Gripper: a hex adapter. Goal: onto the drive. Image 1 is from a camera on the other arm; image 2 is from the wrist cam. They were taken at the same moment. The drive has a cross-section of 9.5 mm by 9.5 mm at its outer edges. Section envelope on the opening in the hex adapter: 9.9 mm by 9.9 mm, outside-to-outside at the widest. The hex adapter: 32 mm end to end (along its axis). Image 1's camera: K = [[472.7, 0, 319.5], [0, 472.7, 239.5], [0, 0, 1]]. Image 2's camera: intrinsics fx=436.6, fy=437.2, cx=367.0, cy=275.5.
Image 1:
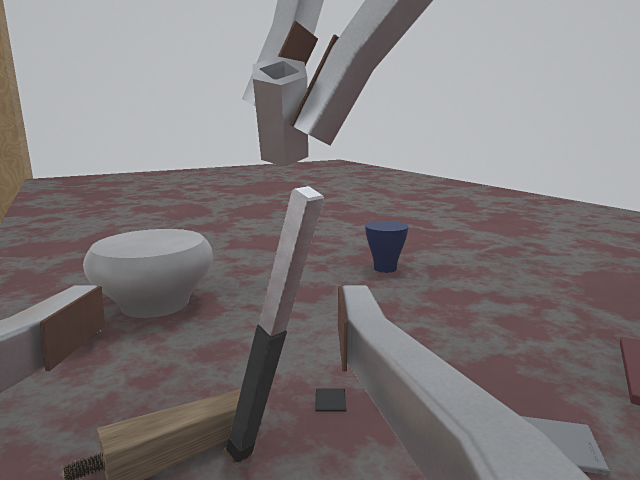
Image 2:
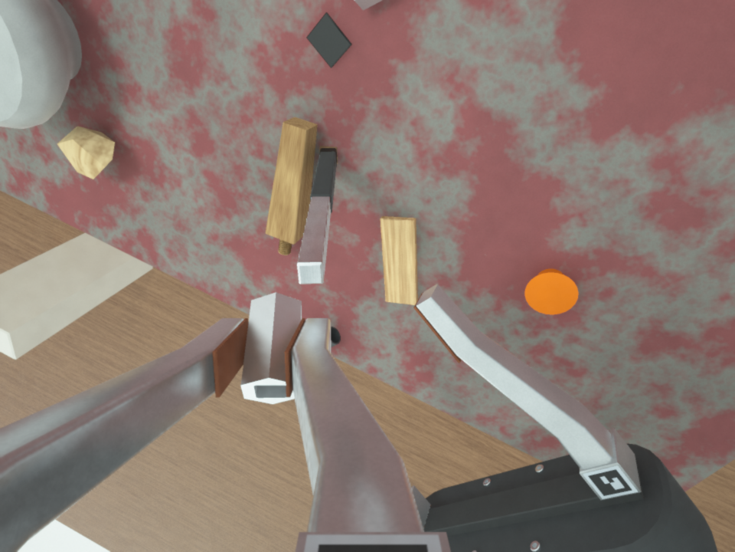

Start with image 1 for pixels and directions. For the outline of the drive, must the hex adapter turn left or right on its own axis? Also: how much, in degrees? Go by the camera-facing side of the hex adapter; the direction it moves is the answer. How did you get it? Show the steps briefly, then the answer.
Across its leading end, its midline runs from (262, 160) to (304, 142)
Matched to the drive, that would run from (264, 161) to (302, 141)
So it's rolled about 6° left
Final answer: Right, 6°
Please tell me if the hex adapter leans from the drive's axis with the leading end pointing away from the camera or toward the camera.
Away
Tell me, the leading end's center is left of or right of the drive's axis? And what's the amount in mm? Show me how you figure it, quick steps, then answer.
Leading end at (284, 151), drive at (308, 191)
Gap along the axis ≈ 12.4 mm
Pushed straight on, it lands at (277, 180)
Its miss has a component of 33.2 px left
Scale that way ≈ 2.59 px/mm
Offset = 33.2 / 2.59 = 12.8 mm
Final answer: Left, 12.8 mm
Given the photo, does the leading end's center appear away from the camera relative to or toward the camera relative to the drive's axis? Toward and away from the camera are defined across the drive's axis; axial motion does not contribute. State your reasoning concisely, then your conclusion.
Image 1: leading end at (284, 151), drive at (308, 191)
Image 2: leading end at (277, 308), drive at (310, 274)
Let g be the gap along the axis, d the offset away from image 1's camera, and s the offset to the right in image 1
s ≈ -12.8 mm
In image 1 it looks 12.3 mm out along the axis: 0.92 g + 0.4 d + 0.02 s = 12.3
In image 2 it looks -9.9 mm across the axis (right is positive): -0.81 d + 0.58 s = -9.9
Solving: g = 12.3 mm, d = 3.1 mm
Final answer: Away
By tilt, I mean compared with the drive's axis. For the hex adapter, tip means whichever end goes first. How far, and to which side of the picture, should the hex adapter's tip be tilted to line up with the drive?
13° to the left
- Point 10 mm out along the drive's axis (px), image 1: (315, 168)
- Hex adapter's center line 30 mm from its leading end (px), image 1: (279, 75)
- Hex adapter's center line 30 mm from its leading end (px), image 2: (271, 386)
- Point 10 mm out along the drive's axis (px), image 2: (308, 288)
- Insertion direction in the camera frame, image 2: [-0.03, -0.52, 0.86]
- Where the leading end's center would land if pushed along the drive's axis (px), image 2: (282, 289)
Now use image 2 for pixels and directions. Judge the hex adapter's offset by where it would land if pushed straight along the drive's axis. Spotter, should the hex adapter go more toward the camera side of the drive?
Yes
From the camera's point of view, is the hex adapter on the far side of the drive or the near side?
The far side
